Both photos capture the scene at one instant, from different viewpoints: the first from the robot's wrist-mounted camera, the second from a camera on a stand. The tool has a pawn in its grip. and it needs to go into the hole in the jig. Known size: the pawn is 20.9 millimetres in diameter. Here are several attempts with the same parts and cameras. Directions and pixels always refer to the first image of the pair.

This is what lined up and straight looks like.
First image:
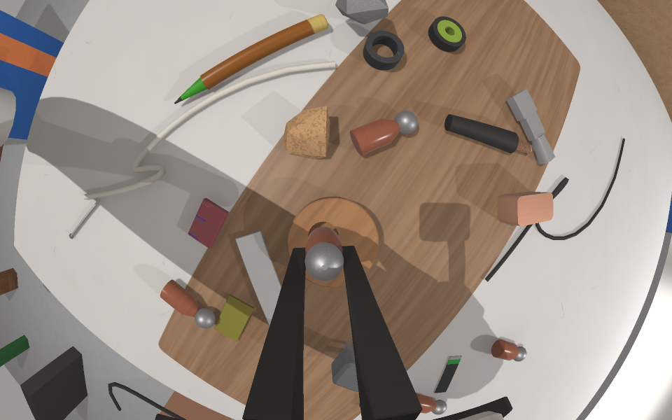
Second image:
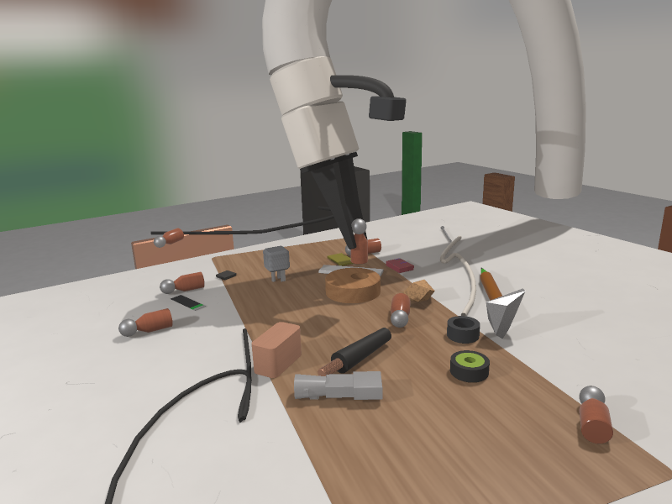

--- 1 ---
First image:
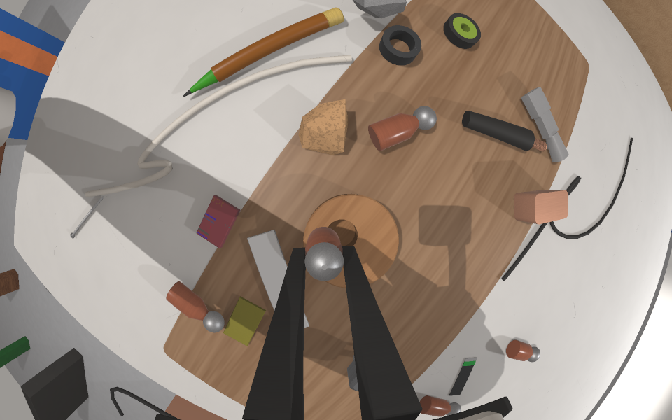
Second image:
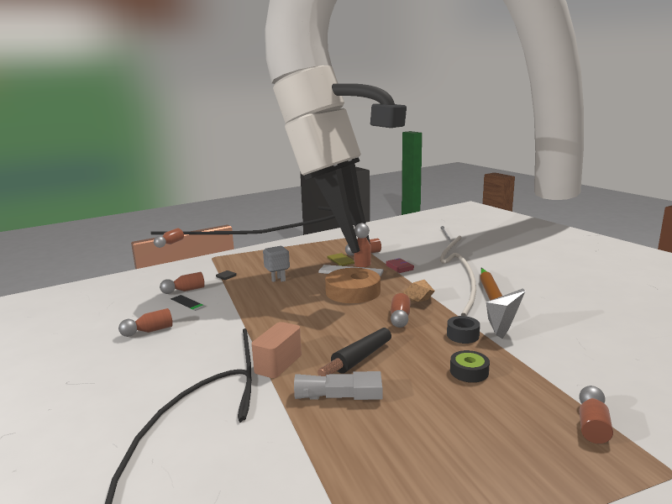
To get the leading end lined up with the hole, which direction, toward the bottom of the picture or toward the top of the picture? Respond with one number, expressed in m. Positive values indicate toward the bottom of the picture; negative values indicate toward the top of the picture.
-0.003

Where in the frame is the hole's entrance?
[341, 235]

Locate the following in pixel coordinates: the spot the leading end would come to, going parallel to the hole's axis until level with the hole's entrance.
[323, 239]

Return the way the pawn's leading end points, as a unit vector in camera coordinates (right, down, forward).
[-0.05, -0.09, 0.99]

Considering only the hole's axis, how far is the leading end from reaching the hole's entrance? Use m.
0.010 m

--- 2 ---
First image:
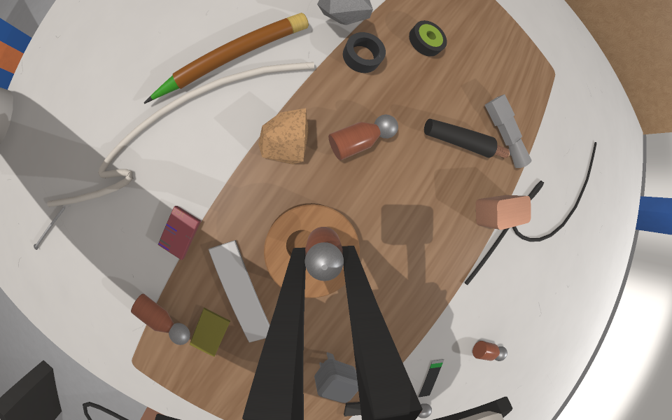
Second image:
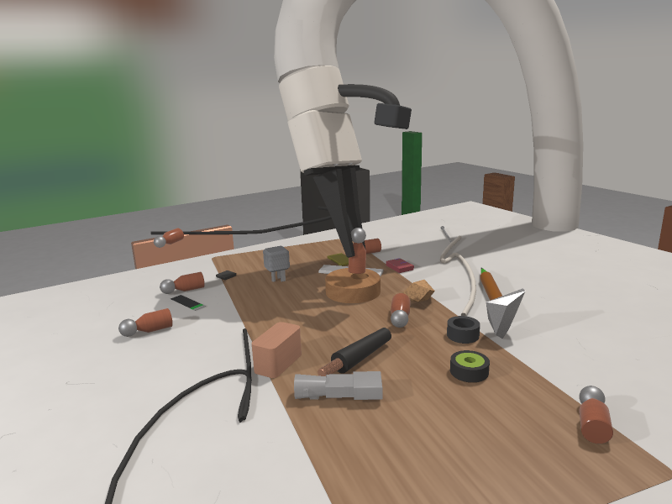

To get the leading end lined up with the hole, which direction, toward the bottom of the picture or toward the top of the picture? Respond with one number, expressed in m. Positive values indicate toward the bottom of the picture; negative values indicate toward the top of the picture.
0.004

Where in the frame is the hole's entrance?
[302, 245]

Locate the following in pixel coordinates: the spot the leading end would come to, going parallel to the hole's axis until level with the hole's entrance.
[321, 239]

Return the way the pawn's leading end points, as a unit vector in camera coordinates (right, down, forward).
[-0.05, -0.09, 0.99]

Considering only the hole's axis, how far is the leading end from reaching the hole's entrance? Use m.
0.011 m
